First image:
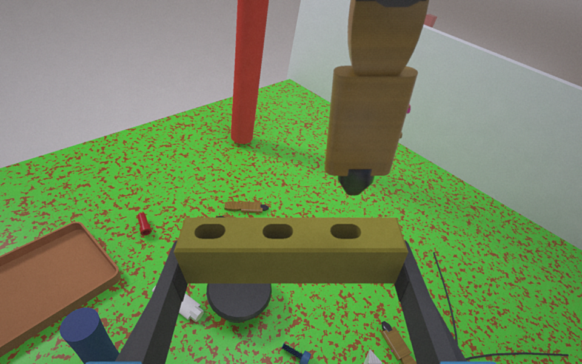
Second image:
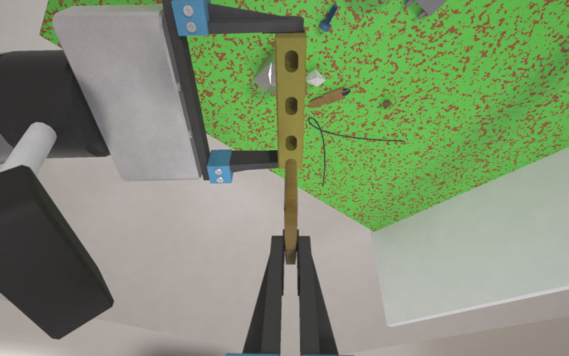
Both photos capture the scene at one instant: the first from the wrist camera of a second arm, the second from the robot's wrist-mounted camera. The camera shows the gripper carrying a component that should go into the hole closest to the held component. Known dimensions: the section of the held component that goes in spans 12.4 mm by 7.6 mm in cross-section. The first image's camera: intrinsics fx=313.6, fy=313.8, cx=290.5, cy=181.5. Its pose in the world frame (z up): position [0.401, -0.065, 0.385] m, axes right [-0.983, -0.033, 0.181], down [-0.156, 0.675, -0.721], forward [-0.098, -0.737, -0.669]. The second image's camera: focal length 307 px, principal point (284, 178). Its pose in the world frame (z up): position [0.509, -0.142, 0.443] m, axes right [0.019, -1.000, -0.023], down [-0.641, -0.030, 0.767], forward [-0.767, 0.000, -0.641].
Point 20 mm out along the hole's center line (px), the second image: (291, 160)
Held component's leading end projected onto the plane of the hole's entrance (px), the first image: (345, 231)
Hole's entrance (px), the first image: (345, 231)
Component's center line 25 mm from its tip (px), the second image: (291, 189)
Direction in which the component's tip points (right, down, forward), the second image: [0.02, -0.64, 0.77]
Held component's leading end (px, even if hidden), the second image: (291, 162)
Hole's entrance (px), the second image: (291, 143)
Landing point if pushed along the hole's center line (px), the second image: (291, 143)
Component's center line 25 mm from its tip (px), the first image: (363, 133)
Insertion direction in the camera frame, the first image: [0.00, 0.74, 0.68]
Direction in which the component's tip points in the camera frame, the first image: [0.00, 0.74, 0.68]
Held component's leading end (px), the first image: (352, 192)
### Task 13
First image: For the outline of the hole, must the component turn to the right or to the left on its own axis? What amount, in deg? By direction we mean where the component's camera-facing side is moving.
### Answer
0°
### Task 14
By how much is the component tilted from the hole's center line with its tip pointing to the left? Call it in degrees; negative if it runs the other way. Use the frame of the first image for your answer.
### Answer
0
